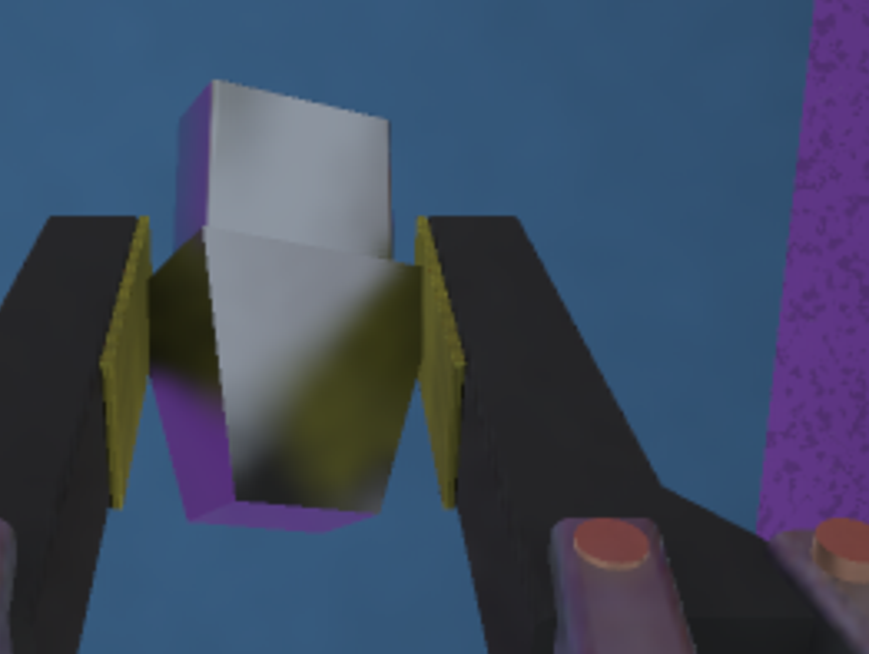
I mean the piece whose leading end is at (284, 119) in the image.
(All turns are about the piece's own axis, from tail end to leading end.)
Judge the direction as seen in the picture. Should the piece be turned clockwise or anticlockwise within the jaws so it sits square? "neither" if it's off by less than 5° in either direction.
anticlockwise

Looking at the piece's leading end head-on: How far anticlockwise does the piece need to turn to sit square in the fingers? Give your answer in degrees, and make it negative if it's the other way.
-25

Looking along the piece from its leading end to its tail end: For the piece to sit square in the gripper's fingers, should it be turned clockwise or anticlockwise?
clockwise

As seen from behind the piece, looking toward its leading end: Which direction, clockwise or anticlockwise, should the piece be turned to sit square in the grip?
anticlockwise
